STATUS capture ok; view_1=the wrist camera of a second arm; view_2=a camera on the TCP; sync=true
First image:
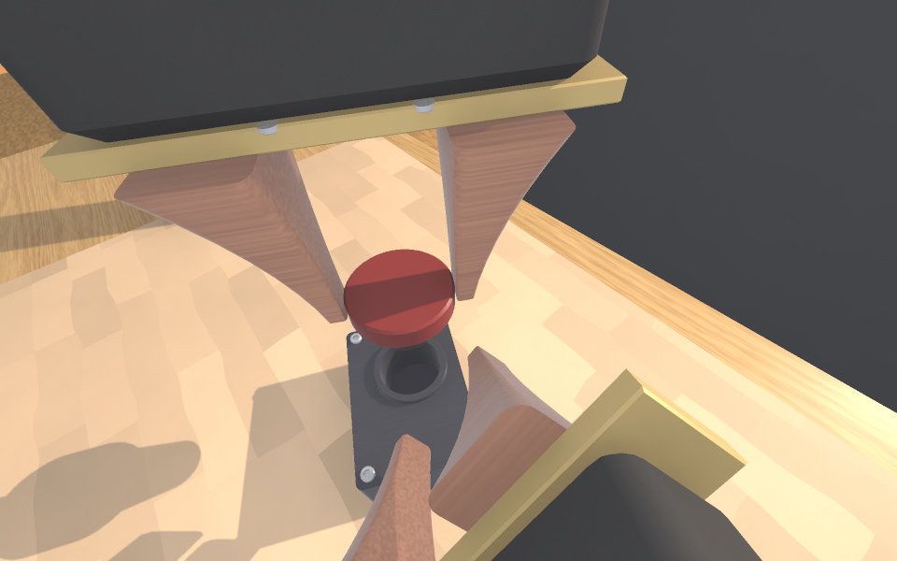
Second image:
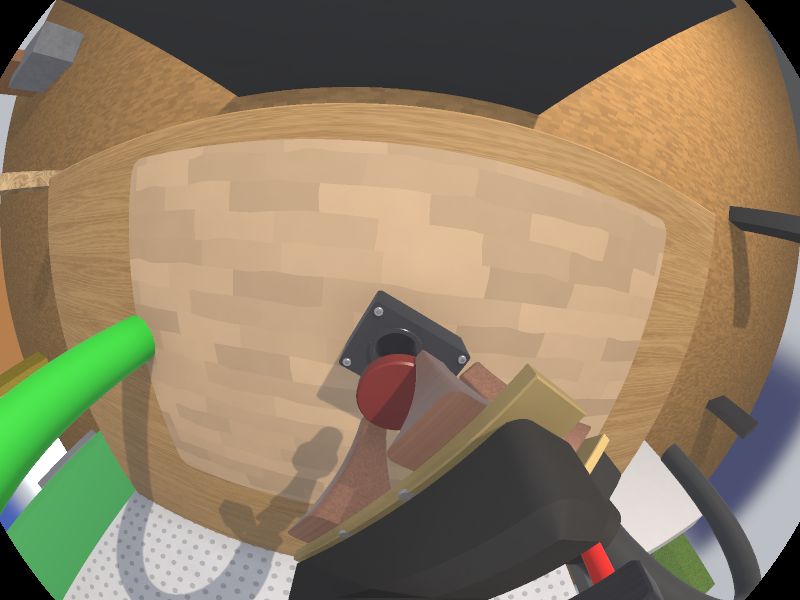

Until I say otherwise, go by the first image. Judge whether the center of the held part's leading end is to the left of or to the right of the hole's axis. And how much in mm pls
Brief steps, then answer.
Leading end at x=407, y=327, hole at x=410, y=365
Gap along the axis ≈ 32.5 mm
Pushed straight in, it lands at x=416, y=362
Its miss has a component of 7.3 px to the right
Scale that way ≈ 1.98 px/mm
Offset = 7.3 / 1.98 = 3.7 mm
Answer: right, 3.7 mm
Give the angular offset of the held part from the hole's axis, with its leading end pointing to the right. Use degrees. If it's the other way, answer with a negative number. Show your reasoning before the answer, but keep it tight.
Leading end at x=407, y=327
20 mm back along its center line: x=401, y=299
If it were straight, that would be at x=399, y=299
The difference has a component of 1.9 px to the right
At about 2.5 px/mm, that's 1.9 / 2.5 = 0.8 mm
Its back end leans asin(0.8 / 20) = 2° that way, so its leading end points to the left
Answer: -2
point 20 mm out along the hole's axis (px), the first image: x=403, y=344
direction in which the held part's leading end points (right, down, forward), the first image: [0.03, 0.66, 0.75]
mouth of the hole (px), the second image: x=395, y=353
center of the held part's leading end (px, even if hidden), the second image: x=397, y=372
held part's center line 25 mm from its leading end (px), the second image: x=398, y=396
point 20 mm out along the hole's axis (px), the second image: x=395, y=367
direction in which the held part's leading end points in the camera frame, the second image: [-0.02, -0.25, 0.97]
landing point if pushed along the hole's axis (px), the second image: x=398, y=349
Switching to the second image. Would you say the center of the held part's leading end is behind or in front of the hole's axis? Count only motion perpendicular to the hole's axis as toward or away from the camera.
in front
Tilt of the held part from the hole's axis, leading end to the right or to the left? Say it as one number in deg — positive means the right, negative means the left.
-1
